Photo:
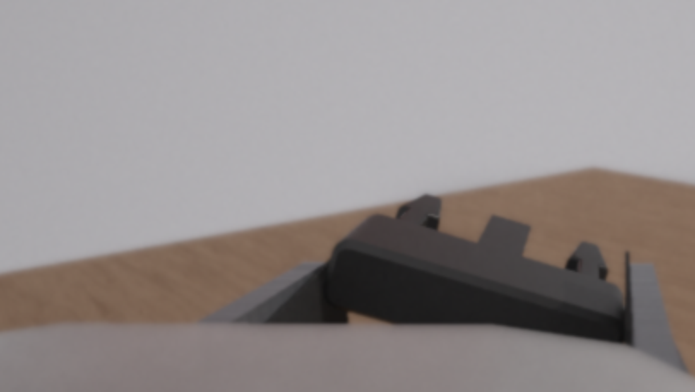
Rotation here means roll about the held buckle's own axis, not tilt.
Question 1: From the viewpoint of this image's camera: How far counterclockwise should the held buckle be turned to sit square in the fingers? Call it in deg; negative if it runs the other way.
18
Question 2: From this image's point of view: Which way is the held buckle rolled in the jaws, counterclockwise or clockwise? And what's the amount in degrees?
Clockwise, 18°
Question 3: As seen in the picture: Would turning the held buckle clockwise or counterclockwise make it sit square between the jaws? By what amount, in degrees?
Counterclockwise, 18°
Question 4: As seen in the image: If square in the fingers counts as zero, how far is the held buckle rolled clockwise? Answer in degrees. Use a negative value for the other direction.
18
